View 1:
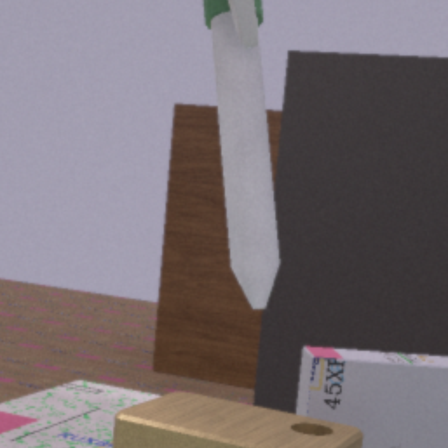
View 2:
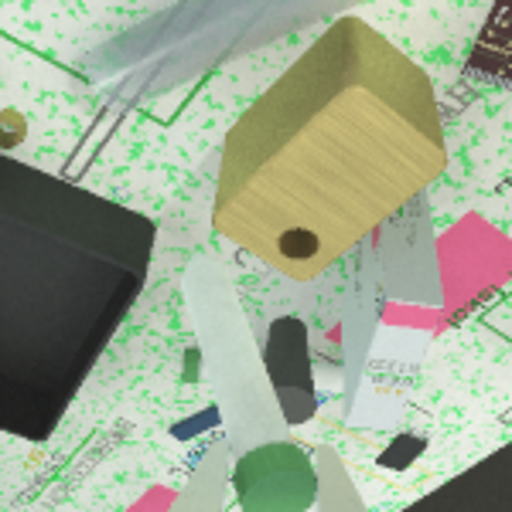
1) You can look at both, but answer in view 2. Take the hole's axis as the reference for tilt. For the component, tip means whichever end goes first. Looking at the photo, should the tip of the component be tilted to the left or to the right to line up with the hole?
To the right.
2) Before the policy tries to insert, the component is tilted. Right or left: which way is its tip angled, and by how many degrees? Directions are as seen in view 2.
Left, 16 degrees
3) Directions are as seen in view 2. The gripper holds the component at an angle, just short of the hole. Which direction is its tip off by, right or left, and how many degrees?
Left, 16 degrees
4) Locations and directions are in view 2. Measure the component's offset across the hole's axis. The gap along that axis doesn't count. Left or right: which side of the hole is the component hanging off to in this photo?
left
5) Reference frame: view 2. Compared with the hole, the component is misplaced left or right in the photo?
Left
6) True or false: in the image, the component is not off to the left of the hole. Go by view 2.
False
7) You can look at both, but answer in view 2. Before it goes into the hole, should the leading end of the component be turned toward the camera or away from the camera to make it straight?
toward
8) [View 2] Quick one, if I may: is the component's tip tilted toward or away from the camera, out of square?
Away
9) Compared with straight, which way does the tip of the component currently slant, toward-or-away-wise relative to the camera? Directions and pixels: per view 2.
Away from the camera
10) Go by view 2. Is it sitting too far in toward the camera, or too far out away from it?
Too far in toward the camera
